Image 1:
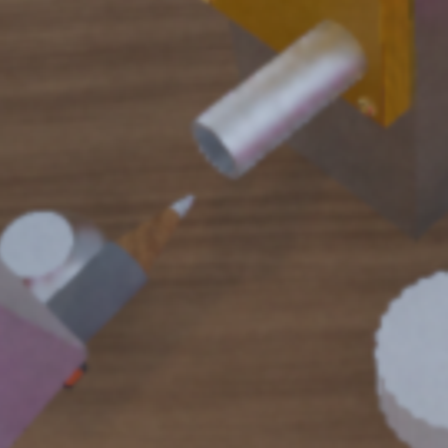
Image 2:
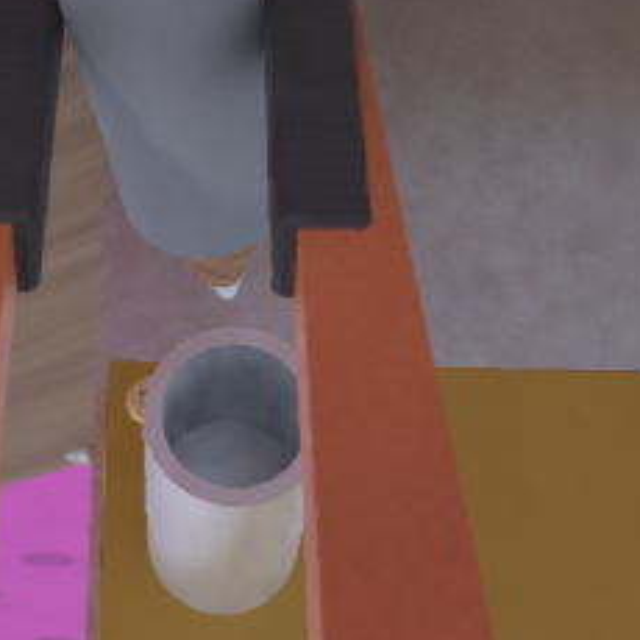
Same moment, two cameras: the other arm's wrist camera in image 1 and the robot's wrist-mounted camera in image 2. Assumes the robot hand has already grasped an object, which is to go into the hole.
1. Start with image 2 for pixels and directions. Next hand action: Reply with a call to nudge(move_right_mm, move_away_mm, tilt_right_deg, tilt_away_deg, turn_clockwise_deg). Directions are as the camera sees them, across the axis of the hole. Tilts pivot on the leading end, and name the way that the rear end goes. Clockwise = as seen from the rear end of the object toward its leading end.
nudge(1.7, -8.2, 6, 1, 0)
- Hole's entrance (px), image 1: [214, 150]
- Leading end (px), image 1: [191, 197]
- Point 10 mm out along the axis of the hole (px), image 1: [183, 174]
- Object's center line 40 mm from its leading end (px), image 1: [78, 310]
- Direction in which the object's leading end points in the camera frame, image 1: [0.61, -0.64, 0.46]
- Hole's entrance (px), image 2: [235, 414]
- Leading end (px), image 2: [228, 292]
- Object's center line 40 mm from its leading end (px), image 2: [182, 85]
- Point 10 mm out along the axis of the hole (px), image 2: [238, 379]
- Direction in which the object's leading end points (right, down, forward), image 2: [0.11, 0.52, 0.85]
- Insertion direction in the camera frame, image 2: [0.00, 0.52, 0.85]
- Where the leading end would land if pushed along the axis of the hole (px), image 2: [225, 331]
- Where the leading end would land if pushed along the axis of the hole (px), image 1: [221, 172]
